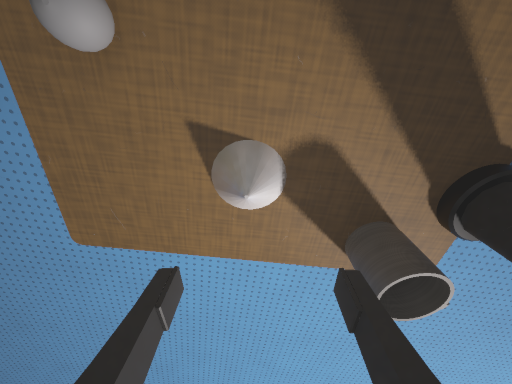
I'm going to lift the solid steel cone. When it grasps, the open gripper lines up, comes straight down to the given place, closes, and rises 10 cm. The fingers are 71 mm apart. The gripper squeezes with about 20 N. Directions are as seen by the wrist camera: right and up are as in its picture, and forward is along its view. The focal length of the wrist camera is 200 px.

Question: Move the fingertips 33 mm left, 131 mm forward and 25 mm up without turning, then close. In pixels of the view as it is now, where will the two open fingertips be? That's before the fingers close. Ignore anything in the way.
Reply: [195, 204] and [259, 204]

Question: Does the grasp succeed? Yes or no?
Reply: No

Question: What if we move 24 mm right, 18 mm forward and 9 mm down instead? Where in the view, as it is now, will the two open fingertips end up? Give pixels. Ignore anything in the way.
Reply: [238, 279] and [367, 281]

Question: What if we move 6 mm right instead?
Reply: [194, 277] and [348, 278]
